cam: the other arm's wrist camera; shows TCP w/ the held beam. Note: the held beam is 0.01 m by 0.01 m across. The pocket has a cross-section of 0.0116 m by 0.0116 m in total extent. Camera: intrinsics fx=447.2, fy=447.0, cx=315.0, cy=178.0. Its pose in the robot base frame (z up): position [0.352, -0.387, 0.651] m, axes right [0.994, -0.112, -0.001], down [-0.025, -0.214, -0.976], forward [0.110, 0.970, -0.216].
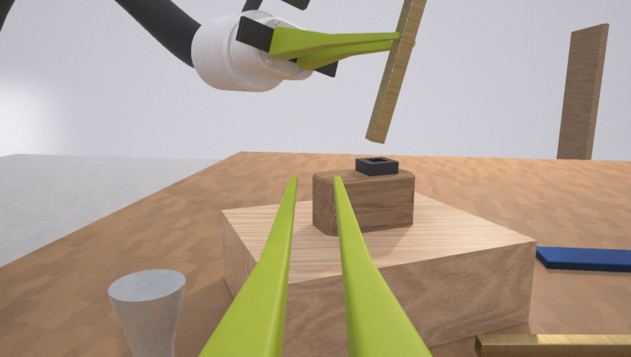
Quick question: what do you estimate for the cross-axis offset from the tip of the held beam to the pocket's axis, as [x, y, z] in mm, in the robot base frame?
[1.3, -2.5, 0.0]

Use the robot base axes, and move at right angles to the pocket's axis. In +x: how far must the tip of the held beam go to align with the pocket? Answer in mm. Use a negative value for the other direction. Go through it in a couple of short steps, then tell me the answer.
Move right ≈ 1.9 mm, along [0.97, -0.25, 0.00]
Move away from the camera ≈ -2.1 mm, along [0.25, 0.97, 0.00]
x: 1.9 × 0.97 + -2.1 × 0.25 = 1.3 mm
Answer: 1.3

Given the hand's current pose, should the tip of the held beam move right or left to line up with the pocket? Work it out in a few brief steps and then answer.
Tip at [374, 141], pocket at [376, 160]
Gap along the axis ≈ 12.3 mm
Pushed straight in, it lands at [373, 159]
Its miss has a component of 2.8 px left
Scale that way ≈ 1.53 px/mm
Offset = 2.8 / 1.53 = 1.8 mm
Answer: Right

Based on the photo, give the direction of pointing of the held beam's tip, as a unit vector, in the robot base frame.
[-0.25, 0.05, -0.97]

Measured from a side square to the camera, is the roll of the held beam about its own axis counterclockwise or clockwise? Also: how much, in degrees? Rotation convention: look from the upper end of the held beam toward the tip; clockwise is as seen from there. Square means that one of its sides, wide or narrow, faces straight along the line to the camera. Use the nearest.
Hard to tell from this view: probably between 19 deg counterclockwise and 50 deg counterclockwise. I'd look again from closer, or from another side.

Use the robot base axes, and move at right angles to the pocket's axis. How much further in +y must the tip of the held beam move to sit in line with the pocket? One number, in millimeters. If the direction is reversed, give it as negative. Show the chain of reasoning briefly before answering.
Move right ≈ 1.9 mm, along [0.97, -0.25, 0.00]
Move away from the camera ≈ -2.1 mm, along [0.25, 0.97, 0.00]
y: 1.9 × -0.25 + -2.1 × 0.97 = -2.5 mm
Answer: -2.5

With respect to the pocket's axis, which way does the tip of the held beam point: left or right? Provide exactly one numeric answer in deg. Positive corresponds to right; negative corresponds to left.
-15

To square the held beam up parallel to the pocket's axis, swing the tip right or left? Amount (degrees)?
Right, 15 deg

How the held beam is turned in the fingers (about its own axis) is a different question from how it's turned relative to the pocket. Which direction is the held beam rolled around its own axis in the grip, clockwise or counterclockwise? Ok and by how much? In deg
Unclear from this view: probably between 26 deg clockwise and 5 deg counterclockwise. I'd look again from closer, or from another side.

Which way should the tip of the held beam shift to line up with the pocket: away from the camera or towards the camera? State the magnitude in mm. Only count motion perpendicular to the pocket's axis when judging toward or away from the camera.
Hard to tell from this view: probably between 6.0 mm towards and 11.0 mm away. A closer look or another angle would help.
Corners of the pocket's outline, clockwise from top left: [364, 159], [380, 158], [388, 161], [373, 162]
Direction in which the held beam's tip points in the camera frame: [-0.25, 0.94, 0.23]
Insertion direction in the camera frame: [0.00, 0.98, 0.22]
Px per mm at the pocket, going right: 1.5
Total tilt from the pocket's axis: 15 deg
